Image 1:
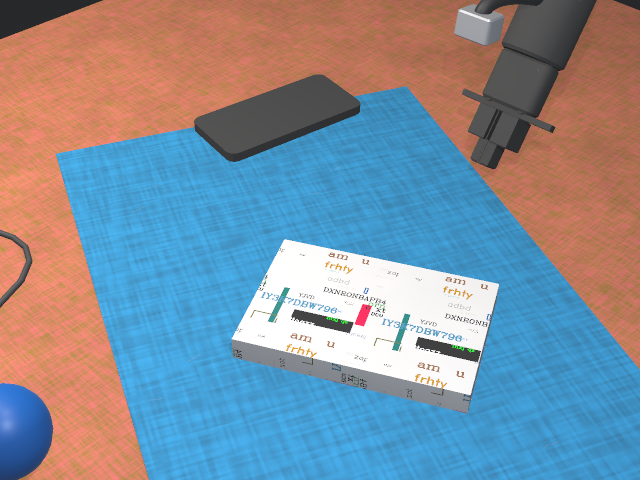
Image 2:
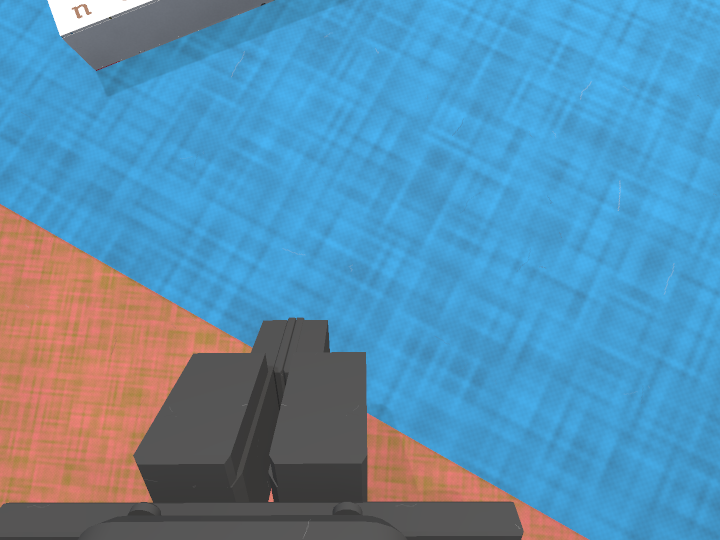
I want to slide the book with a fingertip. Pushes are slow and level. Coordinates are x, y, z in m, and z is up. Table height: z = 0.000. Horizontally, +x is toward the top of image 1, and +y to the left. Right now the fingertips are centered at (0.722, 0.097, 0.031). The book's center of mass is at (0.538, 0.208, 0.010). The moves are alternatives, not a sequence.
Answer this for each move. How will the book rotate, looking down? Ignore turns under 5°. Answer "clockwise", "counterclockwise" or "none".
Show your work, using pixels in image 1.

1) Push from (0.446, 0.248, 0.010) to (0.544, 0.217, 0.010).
Center of mass: (369, 319)
Path: (319, 409) to (357, 315)
Looking along the push, its line passes 0.010 m left of the center of mass.
Pushing on the left turns it clockwise.
Answer: clockwise

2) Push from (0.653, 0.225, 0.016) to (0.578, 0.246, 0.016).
Center of mass: (369, 319)
Path: (345, 223) to (321, 280)
Looking along the push, its line passes 0.048 m right of the center of mass.
Pushing on the right turns it counterclockwise.
Answer: counterclockwise

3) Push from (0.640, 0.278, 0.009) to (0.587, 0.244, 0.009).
Center of mass: (369, 319)
Path: (284, 239) to (323, 279)
Looking along the push, its line passes 0.004 m right of the center of mass.
The fingertip meets that side 50° from head-on, so it slides along it, and the force ends up right of the center of mass.
That turns it counterclockwise.
Answer: counterclockwise

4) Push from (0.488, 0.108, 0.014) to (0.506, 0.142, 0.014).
Center of mass: (369, 319)
Path: (503, 363) to (456, 346)
Looking along the push, its line passes 0.003 m right of the center of mass.
That leaves almost no lever to turn it.
Answer: none

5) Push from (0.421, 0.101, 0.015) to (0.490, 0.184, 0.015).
Center of mass: (369, 319)
Path: (528, 432) to (403, 360)
Looking along the push, its line passes 0.022 m left of the center of mass.
Pushing on the left turns it clockwise.
Answer: clockwise
